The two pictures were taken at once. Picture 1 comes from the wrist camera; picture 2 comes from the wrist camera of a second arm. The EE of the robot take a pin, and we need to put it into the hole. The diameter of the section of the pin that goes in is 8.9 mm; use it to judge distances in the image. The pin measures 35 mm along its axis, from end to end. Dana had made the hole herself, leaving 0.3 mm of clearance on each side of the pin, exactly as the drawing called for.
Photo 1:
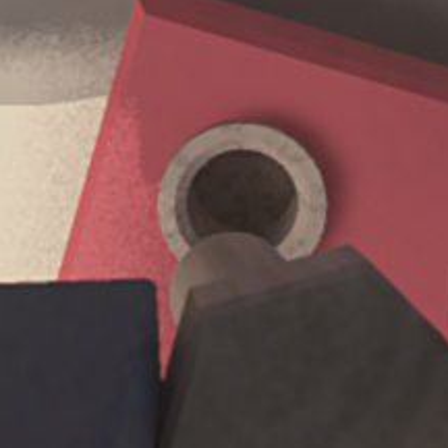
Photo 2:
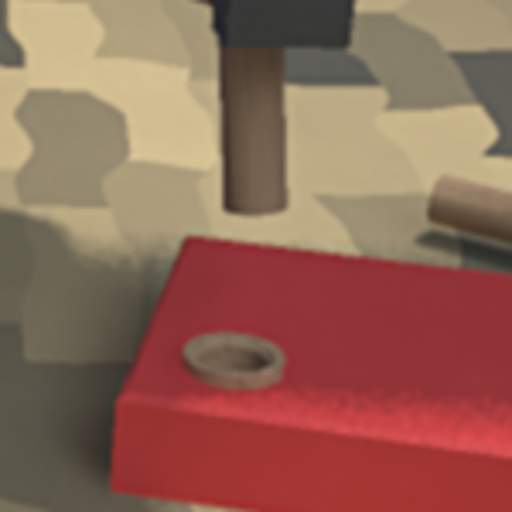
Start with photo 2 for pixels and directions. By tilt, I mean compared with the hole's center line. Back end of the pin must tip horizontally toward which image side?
Right
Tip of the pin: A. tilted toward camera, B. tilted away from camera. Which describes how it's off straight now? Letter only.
A
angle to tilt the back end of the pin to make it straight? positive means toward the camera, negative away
+8.2°
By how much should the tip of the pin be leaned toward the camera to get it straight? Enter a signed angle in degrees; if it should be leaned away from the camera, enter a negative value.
-8.2°
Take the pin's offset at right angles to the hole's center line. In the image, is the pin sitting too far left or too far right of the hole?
Right
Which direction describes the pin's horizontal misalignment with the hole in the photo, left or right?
Right
